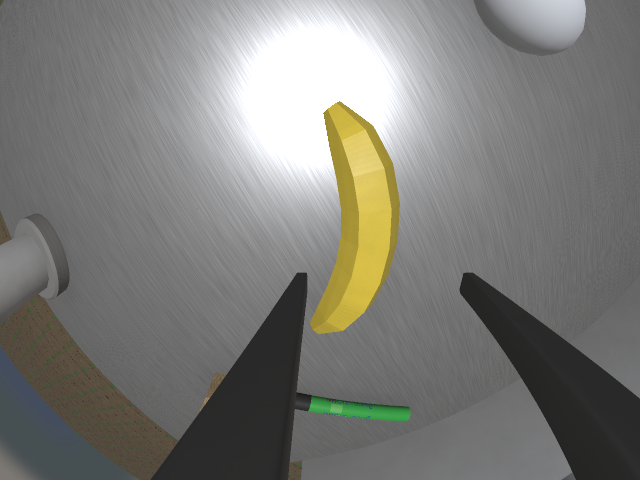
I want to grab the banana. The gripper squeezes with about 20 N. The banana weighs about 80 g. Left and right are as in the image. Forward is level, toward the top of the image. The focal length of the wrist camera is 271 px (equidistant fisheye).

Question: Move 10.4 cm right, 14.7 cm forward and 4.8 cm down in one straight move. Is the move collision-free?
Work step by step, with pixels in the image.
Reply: Path of the gripper's tip: (389, 283) to (520, 42)
Height above the table: 5.4 cm to 0.6 cm
After 17.6 cm, a finger hits the ball at (495, 9).
Answer: No

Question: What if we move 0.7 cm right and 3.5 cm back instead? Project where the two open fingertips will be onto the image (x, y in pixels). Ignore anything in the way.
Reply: (322, 341) and (456, 335)

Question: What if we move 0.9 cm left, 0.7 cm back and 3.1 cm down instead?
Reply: (295, 266) and (423, 267)

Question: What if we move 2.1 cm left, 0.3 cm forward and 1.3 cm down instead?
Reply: (267, 264) and (416, 266)

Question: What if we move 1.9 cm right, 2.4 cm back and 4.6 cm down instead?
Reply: (341, 280) and (449, 279)

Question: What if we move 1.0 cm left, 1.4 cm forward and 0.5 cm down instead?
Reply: (285, 248) and (444, 251)
